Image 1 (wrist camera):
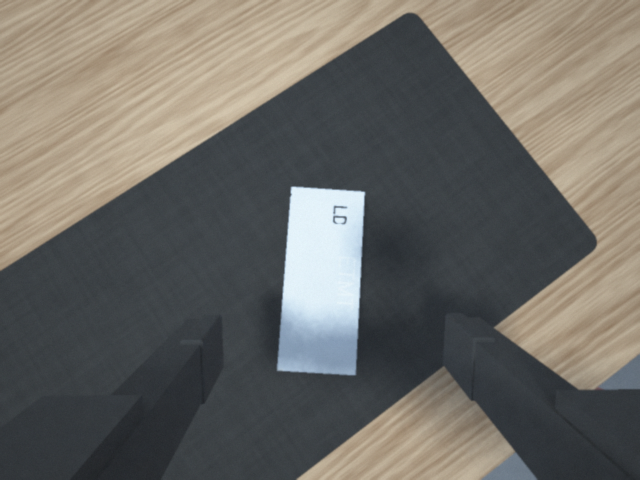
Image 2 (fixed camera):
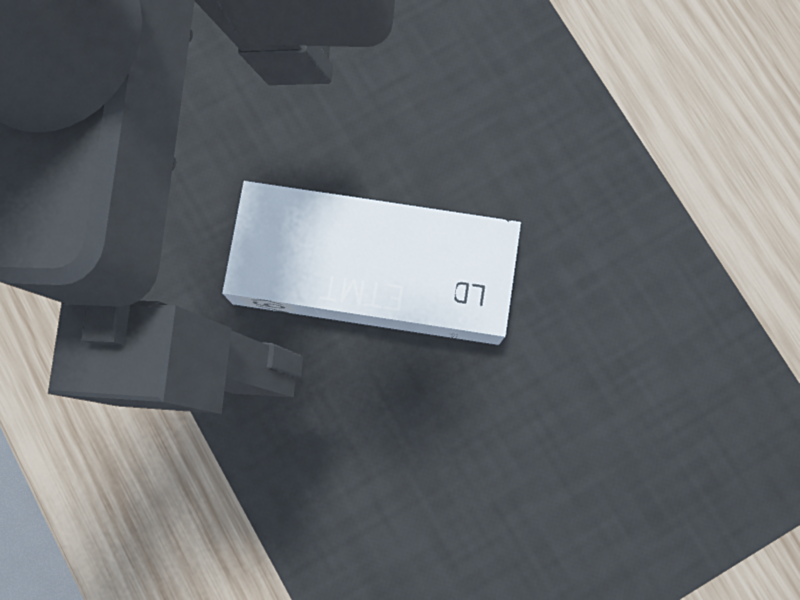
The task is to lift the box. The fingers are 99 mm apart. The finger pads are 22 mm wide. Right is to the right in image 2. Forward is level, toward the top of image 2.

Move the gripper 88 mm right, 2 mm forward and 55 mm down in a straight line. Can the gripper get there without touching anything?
Yes.
